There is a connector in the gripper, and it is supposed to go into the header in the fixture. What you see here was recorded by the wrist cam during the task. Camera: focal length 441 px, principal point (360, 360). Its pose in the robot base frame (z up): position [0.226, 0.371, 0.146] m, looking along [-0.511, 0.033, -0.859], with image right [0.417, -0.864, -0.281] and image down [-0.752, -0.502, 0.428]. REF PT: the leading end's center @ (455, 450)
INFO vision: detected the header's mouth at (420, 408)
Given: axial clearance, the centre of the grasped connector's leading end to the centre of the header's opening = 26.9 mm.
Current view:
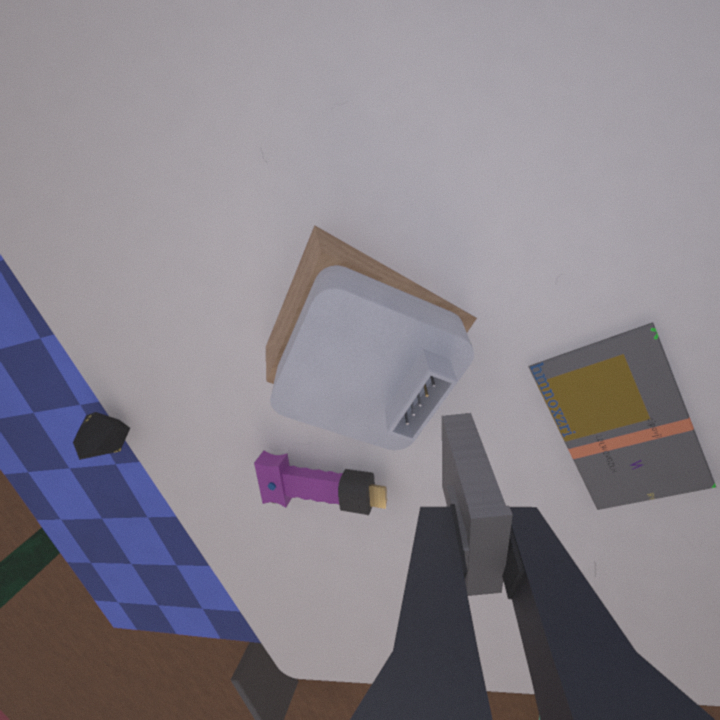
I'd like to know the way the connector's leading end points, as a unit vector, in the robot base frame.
[-0.03, 0.34, -0.94]
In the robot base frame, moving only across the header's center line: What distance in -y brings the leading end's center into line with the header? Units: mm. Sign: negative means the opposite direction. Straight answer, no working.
0.4
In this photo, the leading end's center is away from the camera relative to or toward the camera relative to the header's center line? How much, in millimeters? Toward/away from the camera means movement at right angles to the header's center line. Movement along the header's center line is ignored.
Toward, 8.4 mm
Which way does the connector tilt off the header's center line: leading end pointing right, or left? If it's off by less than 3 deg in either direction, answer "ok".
ok
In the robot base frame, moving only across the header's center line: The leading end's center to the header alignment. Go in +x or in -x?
-x
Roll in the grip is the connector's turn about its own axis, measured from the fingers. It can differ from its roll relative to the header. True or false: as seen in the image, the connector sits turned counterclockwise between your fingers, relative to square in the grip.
True
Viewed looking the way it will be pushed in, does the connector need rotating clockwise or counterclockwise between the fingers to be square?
clockwise
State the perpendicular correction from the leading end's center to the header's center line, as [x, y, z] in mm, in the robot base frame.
[-10.6, -0.4, -0.1]
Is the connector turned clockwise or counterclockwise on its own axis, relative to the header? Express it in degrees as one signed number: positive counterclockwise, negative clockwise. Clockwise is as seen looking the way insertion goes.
31
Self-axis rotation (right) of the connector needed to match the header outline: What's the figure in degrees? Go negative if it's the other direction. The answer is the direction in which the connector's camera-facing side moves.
31
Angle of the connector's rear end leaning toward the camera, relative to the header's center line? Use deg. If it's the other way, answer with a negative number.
1
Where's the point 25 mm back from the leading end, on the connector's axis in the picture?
(482, 542)
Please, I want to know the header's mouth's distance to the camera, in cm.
13.7 cm
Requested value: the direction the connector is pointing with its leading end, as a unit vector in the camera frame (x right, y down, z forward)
[-0.04, -0.55, 0.83]
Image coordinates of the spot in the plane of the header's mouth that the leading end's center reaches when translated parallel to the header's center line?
(437, 383)
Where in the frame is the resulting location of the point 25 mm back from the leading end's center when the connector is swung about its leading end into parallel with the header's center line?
(480, 544)
